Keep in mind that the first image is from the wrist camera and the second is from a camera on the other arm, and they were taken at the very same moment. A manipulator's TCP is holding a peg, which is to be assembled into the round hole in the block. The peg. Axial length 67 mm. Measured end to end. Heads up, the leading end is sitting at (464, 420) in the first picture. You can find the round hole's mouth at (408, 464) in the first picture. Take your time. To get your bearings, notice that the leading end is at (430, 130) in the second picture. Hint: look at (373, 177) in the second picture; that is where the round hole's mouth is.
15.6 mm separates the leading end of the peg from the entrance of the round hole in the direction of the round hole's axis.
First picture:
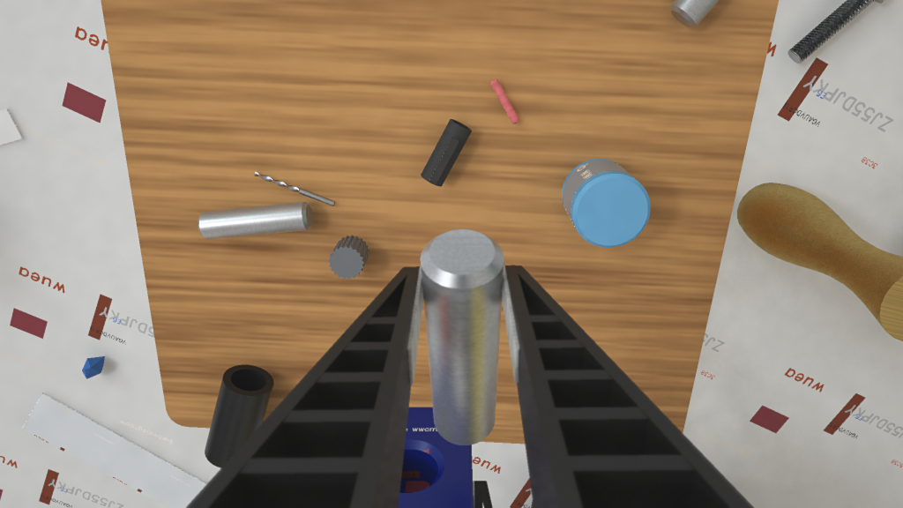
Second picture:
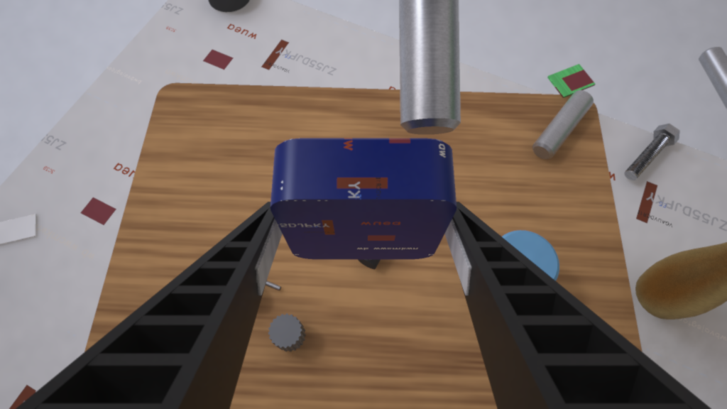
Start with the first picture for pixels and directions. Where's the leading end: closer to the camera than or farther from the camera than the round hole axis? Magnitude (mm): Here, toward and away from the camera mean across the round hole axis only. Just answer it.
0.0 mm

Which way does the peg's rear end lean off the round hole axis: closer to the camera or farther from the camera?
closer

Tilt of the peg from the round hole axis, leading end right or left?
right

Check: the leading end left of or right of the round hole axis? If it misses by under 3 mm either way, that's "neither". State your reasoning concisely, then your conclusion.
Leading end at (464, 420), round hole at (408, 464)
Gap along the axis ≈ 15.6 mm
Pushed straight in, it lands at (464, 462)
Its miss has a component of 56.4 px right
Scale that way ≈ 3.37 px/mm
Offset = 56.4 / 3.37 = 16.7 mm
Final answer: right
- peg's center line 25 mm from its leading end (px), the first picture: (463, 369)
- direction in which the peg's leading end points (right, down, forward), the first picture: [0.02, 0.72, 0.69]
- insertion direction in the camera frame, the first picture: [0.01, 0.92, 0.39]
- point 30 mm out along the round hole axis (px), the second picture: (373, 88)
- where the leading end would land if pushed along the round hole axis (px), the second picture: (433, 178)
